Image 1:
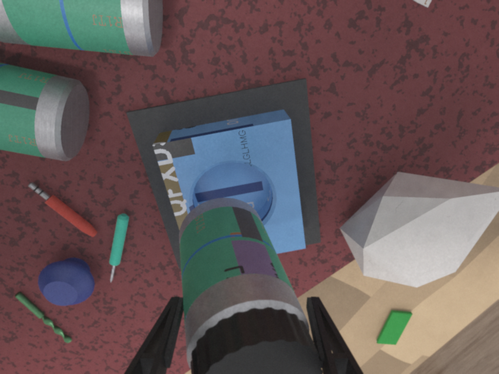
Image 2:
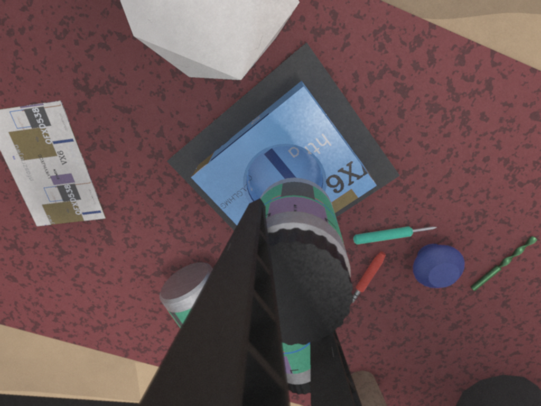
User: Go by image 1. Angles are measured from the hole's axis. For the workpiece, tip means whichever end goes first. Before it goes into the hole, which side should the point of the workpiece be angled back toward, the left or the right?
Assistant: It should be angled back toward the right.

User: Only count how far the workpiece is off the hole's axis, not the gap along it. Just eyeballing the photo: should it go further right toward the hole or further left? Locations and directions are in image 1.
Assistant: It should go further right.

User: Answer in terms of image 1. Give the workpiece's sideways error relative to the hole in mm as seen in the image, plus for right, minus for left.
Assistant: -7.3 mm

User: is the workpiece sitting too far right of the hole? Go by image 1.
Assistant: no

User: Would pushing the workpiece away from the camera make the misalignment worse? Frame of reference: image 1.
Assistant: Yes

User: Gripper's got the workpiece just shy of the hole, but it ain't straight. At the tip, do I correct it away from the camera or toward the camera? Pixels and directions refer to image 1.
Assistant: Away

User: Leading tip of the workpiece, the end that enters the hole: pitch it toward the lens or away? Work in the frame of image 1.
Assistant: Away

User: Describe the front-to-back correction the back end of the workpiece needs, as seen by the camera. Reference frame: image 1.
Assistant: Leaning toward the camera
